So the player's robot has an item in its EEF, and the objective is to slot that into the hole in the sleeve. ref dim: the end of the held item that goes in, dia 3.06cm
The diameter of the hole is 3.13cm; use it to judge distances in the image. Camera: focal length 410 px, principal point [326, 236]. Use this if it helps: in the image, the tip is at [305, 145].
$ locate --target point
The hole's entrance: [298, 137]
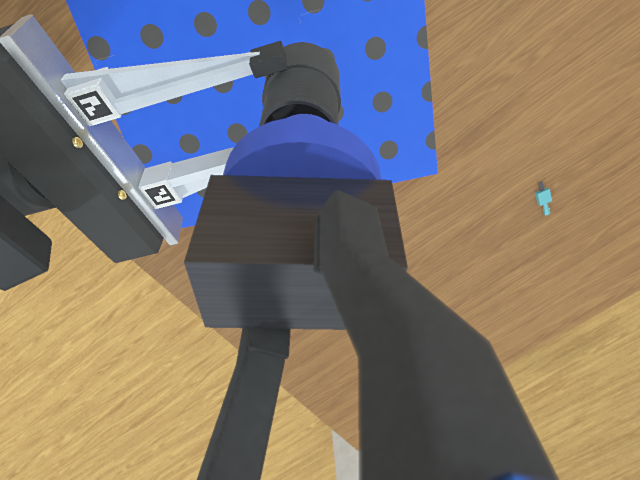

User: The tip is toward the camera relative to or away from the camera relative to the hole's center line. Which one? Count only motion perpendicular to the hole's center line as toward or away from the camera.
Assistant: toward
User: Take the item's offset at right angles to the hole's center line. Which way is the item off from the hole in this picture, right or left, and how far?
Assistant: Right, 3.0 mm
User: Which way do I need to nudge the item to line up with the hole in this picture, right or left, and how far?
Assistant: Left, 3.0 mm
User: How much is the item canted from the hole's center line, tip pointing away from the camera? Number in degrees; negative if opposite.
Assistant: +1.0
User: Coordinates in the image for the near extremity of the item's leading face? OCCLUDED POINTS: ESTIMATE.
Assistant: [307, 114]
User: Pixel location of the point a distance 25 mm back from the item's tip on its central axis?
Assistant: [303, 183]
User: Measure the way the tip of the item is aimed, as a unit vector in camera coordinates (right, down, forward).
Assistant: [-0.01, -0.72, 0.69]
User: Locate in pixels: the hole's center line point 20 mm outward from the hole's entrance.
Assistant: [296, 165]
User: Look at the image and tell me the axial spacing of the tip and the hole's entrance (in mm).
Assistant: 7.0
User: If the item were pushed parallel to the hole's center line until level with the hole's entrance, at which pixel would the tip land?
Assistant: [305, 135]
